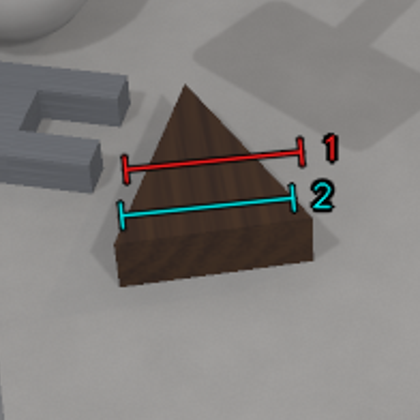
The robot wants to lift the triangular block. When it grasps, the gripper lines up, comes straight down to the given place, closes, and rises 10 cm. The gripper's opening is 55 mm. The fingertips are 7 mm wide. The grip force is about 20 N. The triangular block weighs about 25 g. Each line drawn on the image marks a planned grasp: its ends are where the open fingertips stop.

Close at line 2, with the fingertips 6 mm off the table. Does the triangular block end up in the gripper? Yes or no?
Yes
